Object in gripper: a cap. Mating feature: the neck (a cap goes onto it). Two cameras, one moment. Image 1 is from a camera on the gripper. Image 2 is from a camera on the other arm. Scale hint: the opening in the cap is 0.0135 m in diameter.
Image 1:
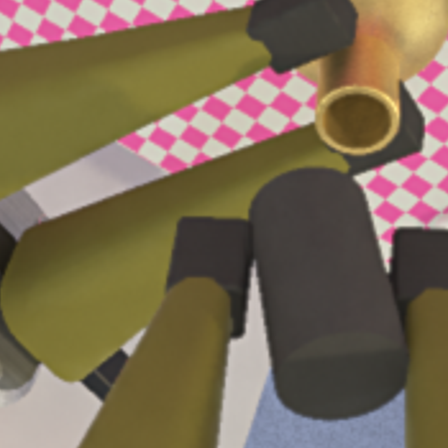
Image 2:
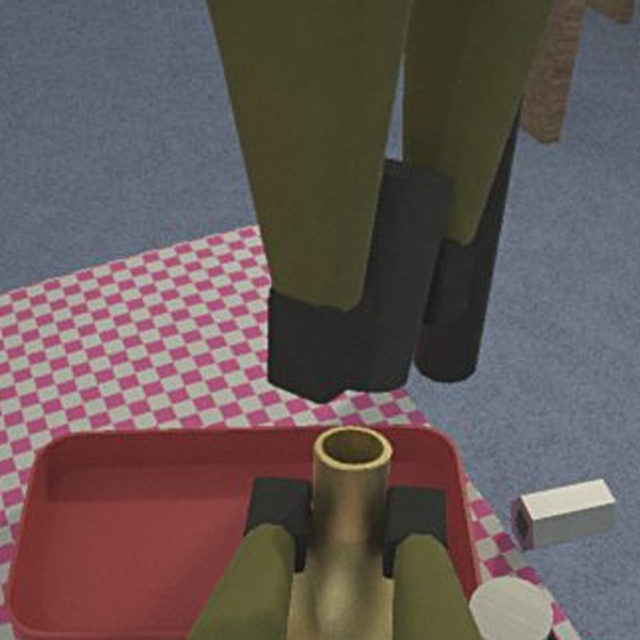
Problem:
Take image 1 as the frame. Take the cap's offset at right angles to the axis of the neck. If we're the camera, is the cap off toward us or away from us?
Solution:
away from us
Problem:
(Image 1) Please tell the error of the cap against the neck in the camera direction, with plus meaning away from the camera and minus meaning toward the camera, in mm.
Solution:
+2.6 mm
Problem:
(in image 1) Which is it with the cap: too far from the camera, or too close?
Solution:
Too far from the camera, 2.6 mm.
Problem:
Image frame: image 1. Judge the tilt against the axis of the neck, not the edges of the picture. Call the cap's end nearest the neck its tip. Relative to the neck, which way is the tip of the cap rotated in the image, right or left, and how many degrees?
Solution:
Left, 11 degrees
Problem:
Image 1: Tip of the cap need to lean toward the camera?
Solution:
No
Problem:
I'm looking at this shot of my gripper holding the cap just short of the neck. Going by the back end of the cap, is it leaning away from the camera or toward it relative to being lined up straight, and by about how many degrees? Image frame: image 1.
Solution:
Away from the camera, 2°
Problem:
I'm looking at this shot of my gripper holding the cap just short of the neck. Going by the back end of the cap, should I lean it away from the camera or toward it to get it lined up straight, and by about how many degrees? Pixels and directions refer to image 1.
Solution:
Toward the camera, 2°
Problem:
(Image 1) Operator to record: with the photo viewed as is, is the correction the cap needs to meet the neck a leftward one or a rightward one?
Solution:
Rightward
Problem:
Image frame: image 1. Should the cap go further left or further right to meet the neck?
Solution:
right
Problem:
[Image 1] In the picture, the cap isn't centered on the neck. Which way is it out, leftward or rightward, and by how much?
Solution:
Leftward, 6.6 mm
